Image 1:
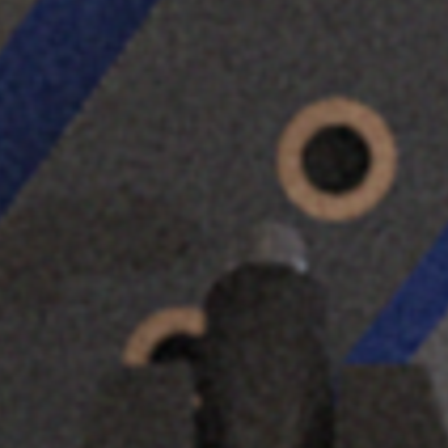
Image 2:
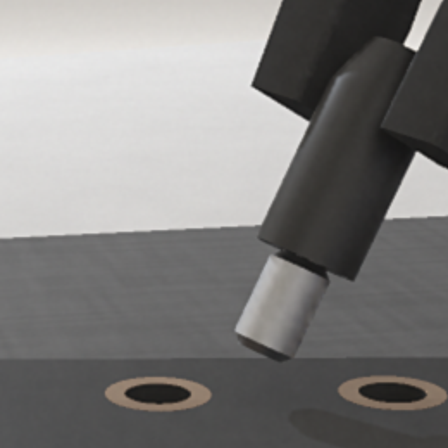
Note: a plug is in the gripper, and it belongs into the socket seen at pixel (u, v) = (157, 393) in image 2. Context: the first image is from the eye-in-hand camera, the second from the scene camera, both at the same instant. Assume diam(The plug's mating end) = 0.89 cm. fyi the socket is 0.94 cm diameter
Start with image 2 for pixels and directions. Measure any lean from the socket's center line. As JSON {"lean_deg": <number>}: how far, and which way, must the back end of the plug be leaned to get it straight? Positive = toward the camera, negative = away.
{"lean_deg": 15}
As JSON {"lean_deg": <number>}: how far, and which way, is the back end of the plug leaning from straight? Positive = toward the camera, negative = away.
{"lean_deg": -15}
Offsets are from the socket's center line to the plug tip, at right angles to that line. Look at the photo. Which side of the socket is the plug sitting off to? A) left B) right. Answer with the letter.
B
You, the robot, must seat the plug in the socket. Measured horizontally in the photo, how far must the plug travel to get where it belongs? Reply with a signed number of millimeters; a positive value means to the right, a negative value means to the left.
-14 mm
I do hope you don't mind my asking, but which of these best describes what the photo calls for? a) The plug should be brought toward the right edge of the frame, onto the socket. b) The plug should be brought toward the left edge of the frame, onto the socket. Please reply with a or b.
b
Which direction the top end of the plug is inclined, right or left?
It is inclined to the right.
